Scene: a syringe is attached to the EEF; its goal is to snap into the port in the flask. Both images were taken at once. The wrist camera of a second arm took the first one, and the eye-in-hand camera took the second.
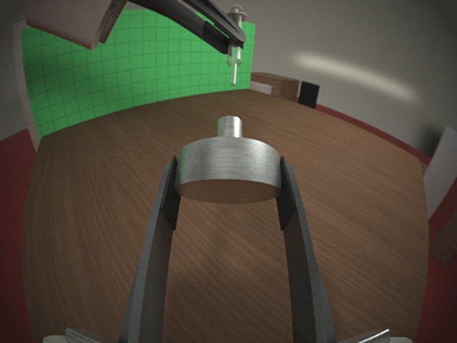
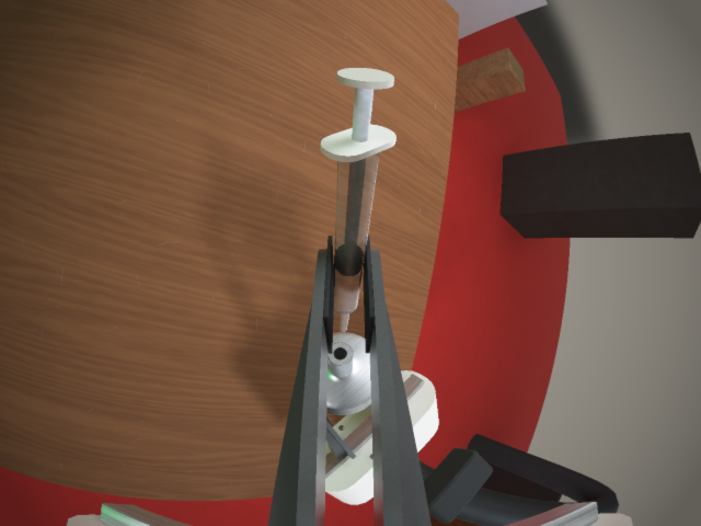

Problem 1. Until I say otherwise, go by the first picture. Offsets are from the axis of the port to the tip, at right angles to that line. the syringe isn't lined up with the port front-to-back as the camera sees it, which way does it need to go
back, away from the camera

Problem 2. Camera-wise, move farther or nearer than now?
Farther

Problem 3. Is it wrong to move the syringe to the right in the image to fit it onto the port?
Yes

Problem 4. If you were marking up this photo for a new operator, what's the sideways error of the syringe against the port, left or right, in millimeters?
Right, 1.6 mm

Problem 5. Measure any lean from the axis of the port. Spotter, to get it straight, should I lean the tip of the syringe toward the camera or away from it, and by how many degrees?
Toward the camera, 3°

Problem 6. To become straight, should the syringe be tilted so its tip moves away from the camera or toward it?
It should be tilted so its tip moves toward the camera.

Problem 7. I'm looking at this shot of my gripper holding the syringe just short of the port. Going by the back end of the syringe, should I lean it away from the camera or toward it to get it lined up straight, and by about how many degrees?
Away from the camera, 3°

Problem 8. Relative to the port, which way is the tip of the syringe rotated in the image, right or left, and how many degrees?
Left, 2 degrees
